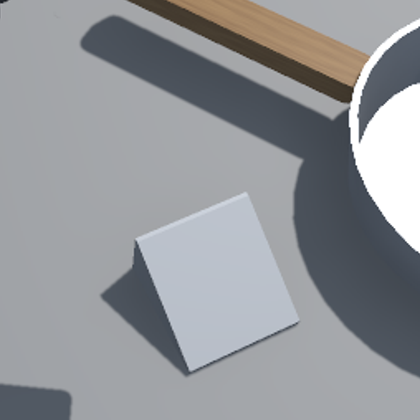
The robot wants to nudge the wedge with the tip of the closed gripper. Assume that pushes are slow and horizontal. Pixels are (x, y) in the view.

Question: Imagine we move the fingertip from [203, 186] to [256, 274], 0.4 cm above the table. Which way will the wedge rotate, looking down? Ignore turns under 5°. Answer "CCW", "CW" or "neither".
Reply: CW
